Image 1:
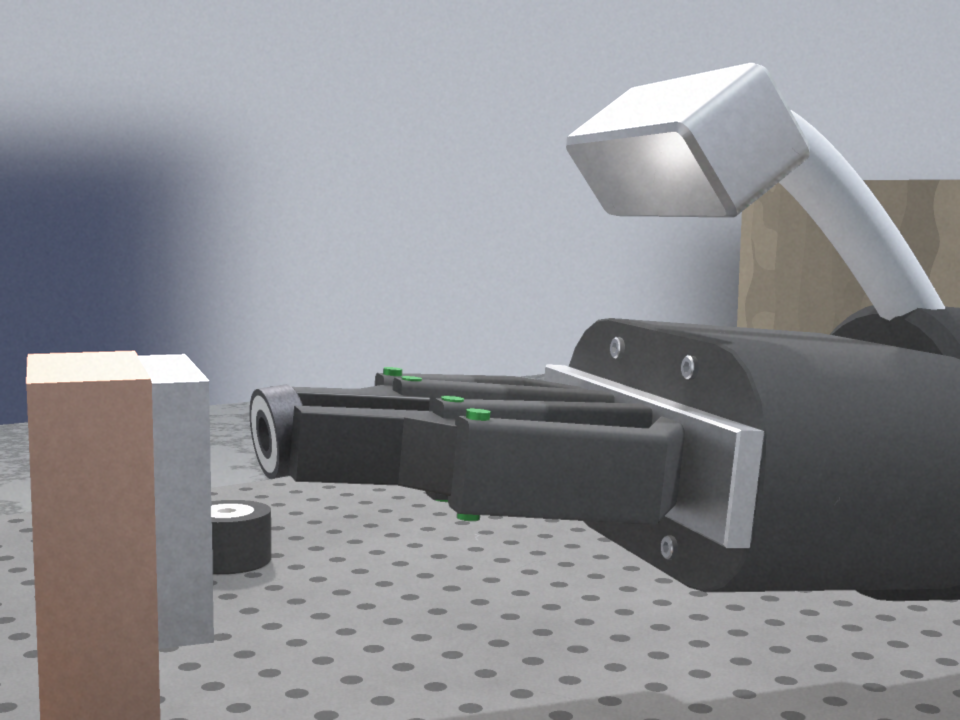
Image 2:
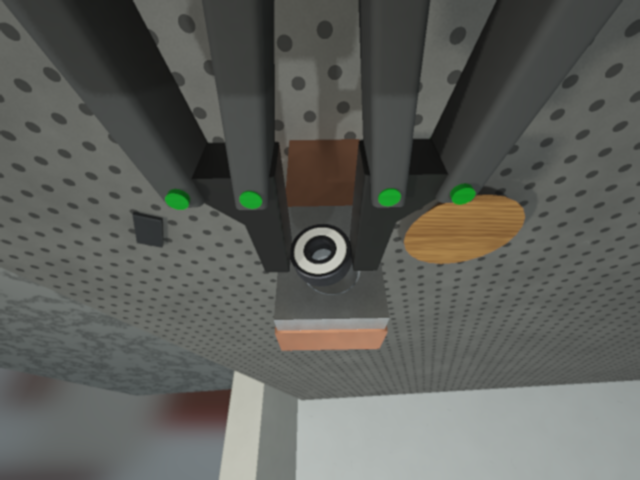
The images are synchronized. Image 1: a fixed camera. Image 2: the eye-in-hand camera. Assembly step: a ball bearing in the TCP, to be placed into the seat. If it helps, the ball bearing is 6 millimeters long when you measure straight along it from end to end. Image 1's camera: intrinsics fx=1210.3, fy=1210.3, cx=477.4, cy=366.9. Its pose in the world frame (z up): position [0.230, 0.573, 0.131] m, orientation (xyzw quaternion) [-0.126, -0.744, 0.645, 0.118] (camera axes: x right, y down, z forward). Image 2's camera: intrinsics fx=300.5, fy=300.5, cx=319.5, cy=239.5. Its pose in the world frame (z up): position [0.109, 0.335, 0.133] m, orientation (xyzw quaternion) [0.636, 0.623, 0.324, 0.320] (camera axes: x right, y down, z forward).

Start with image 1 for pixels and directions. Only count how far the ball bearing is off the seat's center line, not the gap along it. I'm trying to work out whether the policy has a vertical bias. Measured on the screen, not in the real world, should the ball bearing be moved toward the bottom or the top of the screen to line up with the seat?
Bottom

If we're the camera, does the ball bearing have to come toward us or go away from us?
toward us

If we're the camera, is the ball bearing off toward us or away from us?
away from us

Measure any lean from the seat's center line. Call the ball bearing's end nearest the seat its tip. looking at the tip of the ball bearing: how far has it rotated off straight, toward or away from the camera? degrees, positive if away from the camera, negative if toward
-6.5°

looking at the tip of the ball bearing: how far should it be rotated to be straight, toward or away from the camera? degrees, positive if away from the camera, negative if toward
+6.5°
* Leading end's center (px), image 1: (263, 434)
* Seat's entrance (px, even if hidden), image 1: (198, 462)
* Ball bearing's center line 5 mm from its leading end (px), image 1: (287, 430)
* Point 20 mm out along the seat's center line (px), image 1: (300, 456)
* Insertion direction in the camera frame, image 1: [-0.94, 0.04, -0.34]
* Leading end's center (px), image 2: (322, 258)
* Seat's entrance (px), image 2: (331, 268)
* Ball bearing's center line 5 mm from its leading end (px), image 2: (320, 251)
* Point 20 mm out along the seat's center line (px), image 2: (332, 234)
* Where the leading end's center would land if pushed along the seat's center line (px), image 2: (323, 279)
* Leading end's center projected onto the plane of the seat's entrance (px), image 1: (196, 437)
